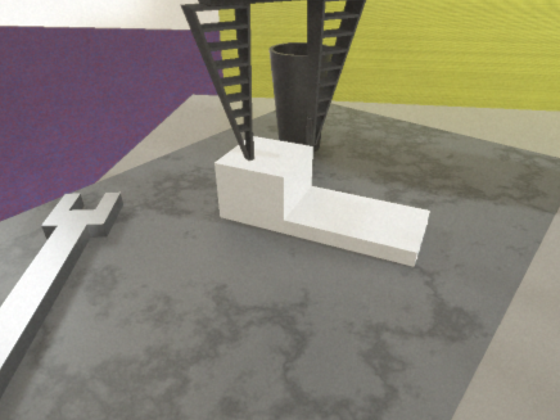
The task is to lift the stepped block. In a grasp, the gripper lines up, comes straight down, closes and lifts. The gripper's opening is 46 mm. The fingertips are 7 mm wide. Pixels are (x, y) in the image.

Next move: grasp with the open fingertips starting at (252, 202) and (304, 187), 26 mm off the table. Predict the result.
It slips out as the fingers close.
